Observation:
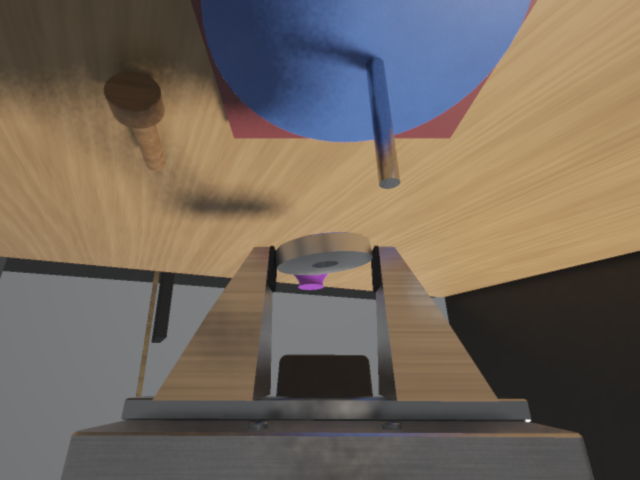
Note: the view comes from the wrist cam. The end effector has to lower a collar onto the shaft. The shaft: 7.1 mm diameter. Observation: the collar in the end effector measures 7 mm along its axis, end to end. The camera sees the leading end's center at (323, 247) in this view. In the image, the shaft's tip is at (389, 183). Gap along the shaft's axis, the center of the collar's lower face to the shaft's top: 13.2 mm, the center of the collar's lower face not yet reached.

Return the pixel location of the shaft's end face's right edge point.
(400, 182)

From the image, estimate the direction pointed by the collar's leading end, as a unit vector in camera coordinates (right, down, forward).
[-0.11, -0.95, 0.29]

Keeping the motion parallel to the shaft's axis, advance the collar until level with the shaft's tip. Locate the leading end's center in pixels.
(321, 216)

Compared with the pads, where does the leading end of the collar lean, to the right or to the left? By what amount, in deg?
6 deg left

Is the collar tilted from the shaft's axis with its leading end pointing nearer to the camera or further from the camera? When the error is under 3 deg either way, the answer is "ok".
nearer

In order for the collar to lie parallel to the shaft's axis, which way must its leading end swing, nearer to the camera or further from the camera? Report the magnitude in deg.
4 deg further

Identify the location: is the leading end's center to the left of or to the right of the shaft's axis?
left

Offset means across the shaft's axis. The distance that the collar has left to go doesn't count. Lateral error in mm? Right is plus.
-25 mm

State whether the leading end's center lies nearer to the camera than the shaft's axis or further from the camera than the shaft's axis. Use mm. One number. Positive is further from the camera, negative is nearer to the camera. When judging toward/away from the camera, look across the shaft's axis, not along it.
+21

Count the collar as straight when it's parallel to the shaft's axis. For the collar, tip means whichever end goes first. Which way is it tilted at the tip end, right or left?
left
